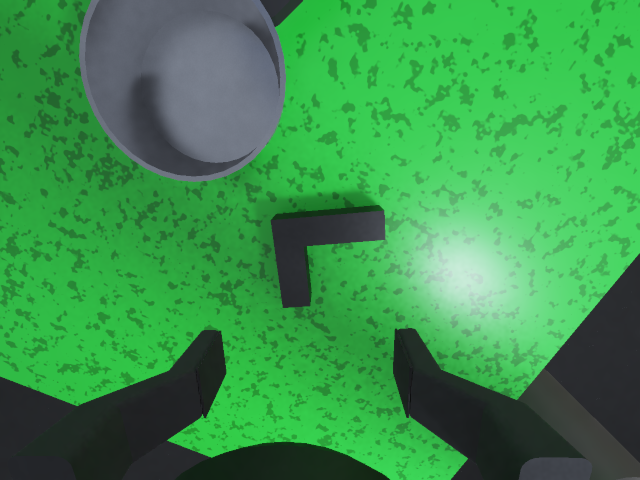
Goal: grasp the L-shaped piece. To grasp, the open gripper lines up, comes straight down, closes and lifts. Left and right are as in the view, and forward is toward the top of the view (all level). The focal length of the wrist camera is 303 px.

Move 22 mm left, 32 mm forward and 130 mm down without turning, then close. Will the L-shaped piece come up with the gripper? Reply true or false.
false

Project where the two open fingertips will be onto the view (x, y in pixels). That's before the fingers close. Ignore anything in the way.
(245, 219) and (335, 217)

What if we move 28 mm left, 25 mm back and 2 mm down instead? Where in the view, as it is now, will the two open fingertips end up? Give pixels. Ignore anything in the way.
(169, 395) and (327, 394)

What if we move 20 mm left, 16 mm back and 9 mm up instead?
(175, 396) and (348, 396)
